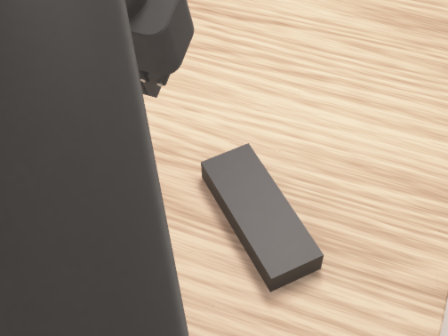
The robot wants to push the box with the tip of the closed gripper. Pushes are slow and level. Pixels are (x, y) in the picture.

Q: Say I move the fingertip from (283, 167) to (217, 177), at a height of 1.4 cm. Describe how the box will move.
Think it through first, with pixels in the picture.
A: In the picture, it goes mostly left.
The center of mass is at (258, 213).
The push's line passes above the center of mass.
Pushing left, above the center of mass, turns it counterclockwise.
Answer: It slides, and turns counterclockwise by about 35° (seen from above).
